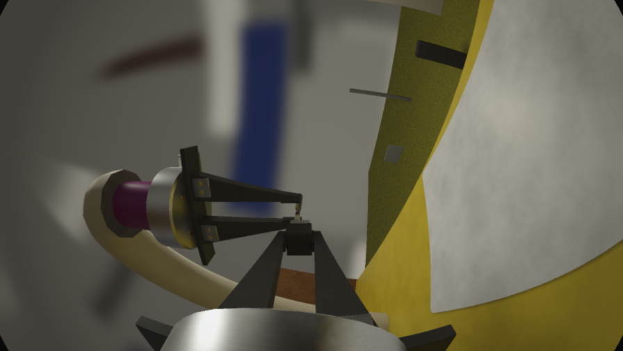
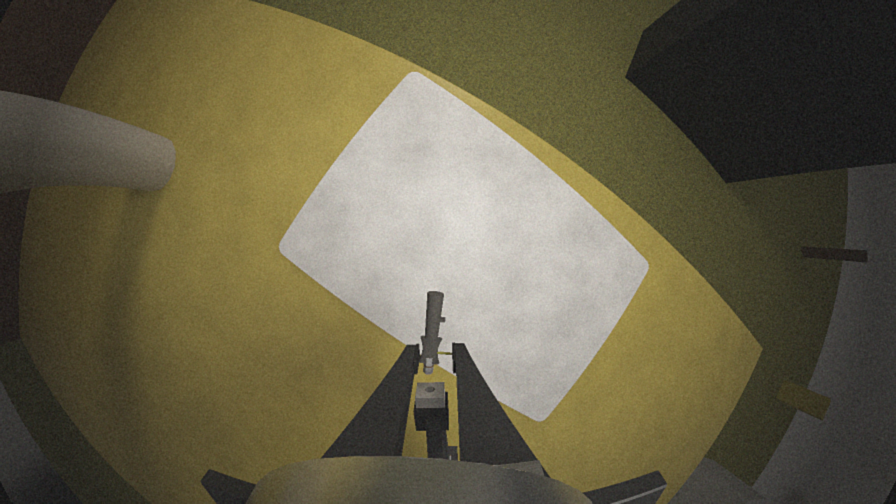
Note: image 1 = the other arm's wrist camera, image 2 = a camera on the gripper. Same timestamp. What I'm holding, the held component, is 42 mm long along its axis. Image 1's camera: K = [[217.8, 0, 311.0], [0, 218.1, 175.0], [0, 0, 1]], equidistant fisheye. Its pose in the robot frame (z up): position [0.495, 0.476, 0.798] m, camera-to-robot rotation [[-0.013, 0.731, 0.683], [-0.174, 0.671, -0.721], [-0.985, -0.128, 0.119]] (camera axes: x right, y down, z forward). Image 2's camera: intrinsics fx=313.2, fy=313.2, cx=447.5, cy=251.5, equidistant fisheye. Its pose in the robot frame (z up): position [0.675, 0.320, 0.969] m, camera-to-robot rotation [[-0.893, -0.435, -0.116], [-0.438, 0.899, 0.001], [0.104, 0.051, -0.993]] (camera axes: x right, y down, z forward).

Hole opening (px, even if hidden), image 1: (300, 228)
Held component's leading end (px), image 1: (297, 220)
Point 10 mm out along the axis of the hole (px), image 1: (301, 222)
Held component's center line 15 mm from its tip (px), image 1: (298, 211)
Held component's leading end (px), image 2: (427, 372)
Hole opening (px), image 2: (430, 389)
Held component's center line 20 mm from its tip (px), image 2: (431, 337)
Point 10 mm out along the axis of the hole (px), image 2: (428, 374)
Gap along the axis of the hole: 13.5 mm
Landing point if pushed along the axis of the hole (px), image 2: (429, 393)
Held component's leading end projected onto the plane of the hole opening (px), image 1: (296, 228)
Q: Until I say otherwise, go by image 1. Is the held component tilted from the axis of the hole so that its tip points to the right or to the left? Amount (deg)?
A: 1 degree right
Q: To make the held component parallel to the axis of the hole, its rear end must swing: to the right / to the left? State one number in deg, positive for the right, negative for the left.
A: 1
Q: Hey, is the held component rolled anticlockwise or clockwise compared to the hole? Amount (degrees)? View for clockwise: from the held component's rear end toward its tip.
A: Unclear from this view: probably between 25 degrees clockwise and 10 degrees anticlockwise. I'd look again from closer, or from another side.
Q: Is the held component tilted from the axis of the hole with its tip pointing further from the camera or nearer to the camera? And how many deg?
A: 9 degrees further
